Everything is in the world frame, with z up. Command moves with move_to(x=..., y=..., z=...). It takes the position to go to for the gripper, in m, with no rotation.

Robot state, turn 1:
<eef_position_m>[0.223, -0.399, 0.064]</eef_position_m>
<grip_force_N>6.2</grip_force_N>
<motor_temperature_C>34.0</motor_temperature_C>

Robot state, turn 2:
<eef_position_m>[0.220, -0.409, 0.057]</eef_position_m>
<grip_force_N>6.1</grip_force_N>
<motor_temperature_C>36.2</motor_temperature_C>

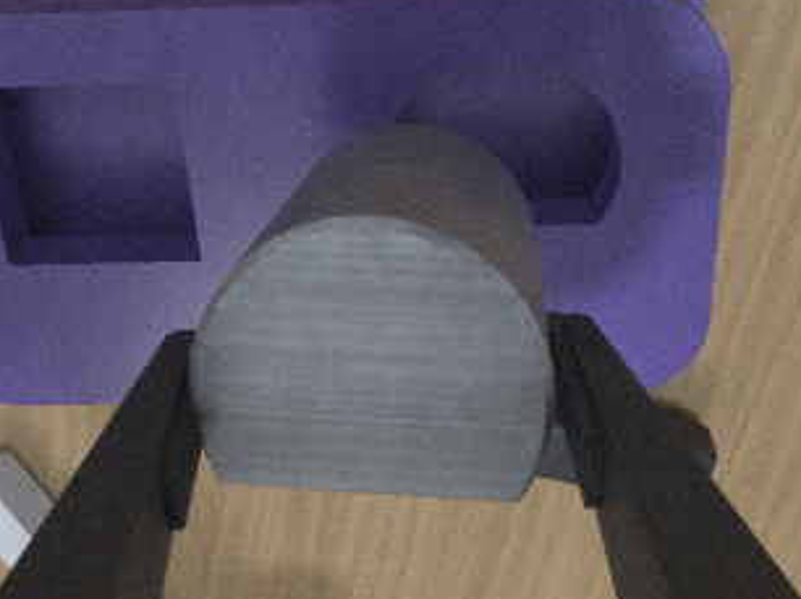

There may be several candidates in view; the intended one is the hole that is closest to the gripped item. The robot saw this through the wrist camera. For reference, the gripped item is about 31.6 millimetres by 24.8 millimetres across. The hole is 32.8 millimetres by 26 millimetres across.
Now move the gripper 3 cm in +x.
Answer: move_to(x=0.250, y=-0.409, z=0.057)
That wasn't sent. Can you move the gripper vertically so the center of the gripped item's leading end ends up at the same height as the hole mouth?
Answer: move_to(x=0.220, y=-0.409, z=0.043)
